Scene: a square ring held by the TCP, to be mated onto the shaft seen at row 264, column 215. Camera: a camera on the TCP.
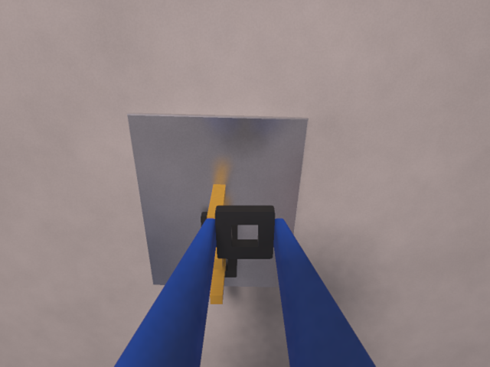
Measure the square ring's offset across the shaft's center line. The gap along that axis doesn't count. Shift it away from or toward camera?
Away
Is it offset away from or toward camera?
Toward
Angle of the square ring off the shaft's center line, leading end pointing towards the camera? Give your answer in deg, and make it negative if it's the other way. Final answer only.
-1
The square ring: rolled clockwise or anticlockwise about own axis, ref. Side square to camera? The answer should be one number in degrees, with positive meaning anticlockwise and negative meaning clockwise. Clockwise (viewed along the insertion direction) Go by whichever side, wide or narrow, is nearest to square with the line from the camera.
0
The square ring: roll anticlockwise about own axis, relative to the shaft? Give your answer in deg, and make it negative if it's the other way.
2
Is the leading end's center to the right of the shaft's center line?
yes
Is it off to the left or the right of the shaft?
right
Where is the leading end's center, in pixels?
(245, 229)
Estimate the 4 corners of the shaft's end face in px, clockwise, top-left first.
(208, 259), (222, 259), (222, 269), (208, 269)
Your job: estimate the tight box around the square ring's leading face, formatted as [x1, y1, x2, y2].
[215, 204, 274, 251]
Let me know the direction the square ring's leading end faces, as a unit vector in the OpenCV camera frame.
[0.00, -0.45, 0.89]
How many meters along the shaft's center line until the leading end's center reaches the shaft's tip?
0.0236 m
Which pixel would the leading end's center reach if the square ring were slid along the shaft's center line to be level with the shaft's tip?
(245, 198)
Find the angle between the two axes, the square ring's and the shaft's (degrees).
1°
